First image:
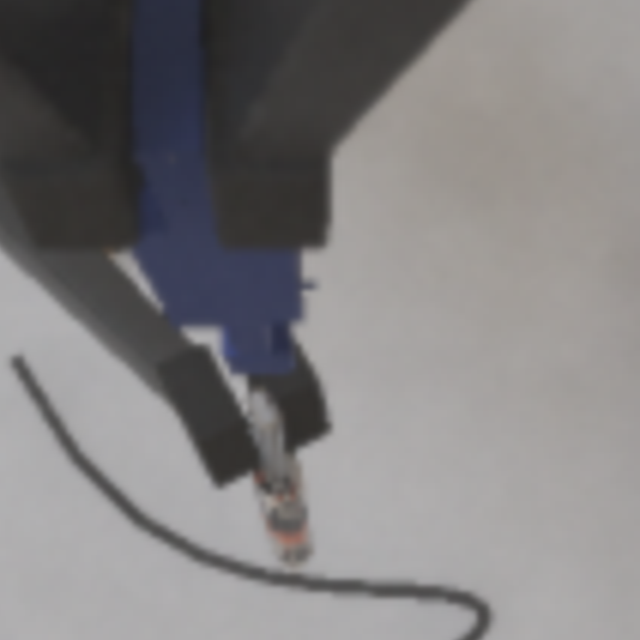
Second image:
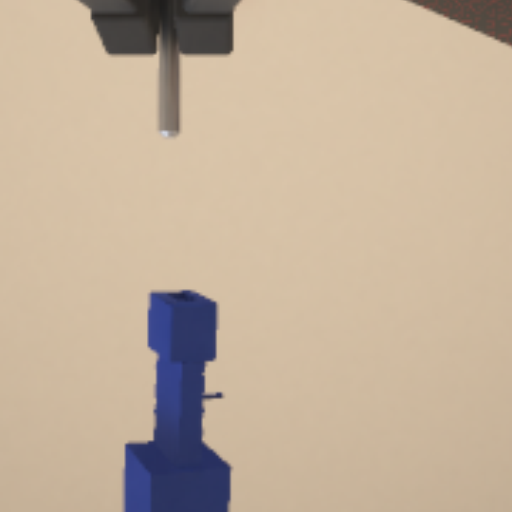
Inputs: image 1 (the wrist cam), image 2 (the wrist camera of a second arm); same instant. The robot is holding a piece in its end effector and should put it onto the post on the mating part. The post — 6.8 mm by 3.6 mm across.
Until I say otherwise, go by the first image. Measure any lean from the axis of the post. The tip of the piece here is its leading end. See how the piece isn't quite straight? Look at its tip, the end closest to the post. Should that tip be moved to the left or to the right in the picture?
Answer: Left

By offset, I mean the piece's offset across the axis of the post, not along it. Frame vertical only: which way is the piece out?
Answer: Toward the top

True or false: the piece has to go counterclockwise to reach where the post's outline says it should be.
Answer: True.

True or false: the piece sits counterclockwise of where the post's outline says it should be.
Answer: False.

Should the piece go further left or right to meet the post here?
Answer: left

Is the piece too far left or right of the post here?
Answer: right

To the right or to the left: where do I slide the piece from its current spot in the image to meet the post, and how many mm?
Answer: To the left, 1.0 mm
